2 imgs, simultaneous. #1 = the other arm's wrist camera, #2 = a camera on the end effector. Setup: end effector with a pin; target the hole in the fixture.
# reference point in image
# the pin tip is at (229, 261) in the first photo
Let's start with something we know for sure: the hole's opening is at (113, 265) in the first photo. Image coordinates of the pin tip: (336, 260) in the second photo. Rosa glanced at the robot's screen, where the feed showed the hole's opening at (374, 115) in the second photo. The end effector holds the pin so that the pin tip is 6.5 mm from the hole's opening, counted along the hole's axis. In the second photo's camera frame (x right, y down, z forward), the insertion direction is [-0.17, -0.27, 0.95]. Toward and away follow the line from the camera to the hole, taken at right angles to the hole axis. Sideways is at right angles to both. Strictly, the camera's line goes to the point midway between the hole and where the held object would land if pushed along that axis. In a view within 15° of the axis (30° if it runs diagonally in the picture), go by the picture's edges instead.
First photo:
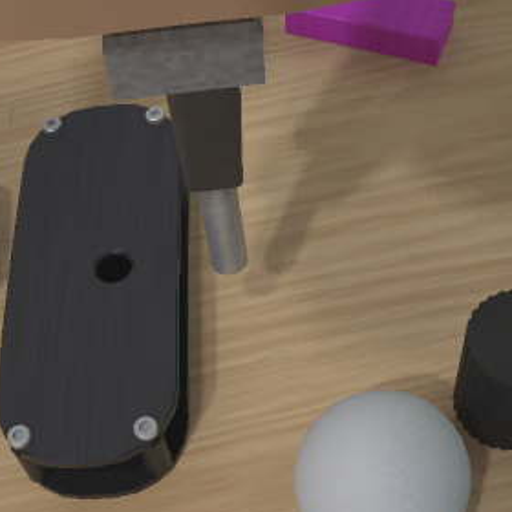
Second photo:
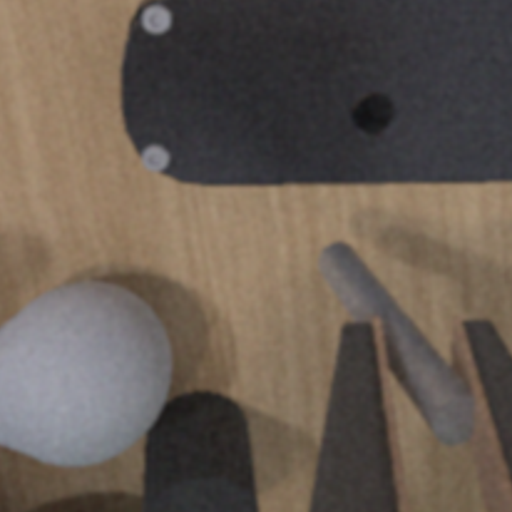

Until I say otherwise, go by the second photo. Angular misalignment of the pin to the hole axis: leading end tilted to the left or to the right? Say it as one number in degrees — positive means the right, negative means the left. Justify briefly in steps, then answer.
Leading end at (336, 260)
30 mm back along its center line: (415, 363)
If it were straight, that would be at (379, 373)
The difference has a component of 36.1 px to the right
At about 7.67 px/mm, that's 36.1 / 7.67 = 4.7 mm
Its tail end leans asin(4.7 / 30) = 9° that way, so its leading end points to the left
Answer: -9

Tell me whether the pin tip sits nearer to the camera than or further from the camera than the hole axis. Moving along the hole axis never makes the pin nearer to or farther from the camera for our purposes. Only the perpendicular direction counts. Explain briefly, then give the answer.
The second photo: leading end at (336, 260), hole at (374, 115)
The first photo: leading end at (229, 261), hole at (113, 265)
Let g be the gap along the axis, d the offset away from the second photo's camera, and s the offset to the right in the second photo
s ≈ -16.2 mm
In the second photo it looks 16.0 mm out along the axis: 0.4 g + 0.91 d + 0.13 s = 16.0
In the first photo it looks -5.6 mm out along the axis: 0.62 g + 0.17 d + 0.77 s = -5.6
Solving: g = 6.4 mm, d = 17.1 mm
Answer: Further
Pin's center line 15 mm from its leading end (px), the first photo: (219, 199)
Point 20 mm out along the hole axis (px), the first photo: (92, 199)
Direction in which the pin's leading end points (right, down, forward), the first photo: [0.04, 0.61, 0.79]
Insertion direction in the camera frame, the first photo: [-0.01, 0.48, 0.88]
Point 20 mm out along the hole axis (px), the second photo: (406, 161)
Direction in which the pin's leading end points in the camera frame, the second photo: [-0.33, -0.24, 0.91]
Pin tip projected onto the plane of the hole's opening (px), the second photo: (329, 241)
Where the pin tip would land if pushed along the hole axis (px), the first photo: (232, 282)

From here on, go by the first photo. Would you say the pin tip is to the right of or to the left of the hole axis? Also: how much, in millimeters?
Right, 21.2 mm

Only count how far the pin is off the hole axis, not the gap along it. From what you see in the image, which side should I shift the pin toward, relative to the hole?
The left
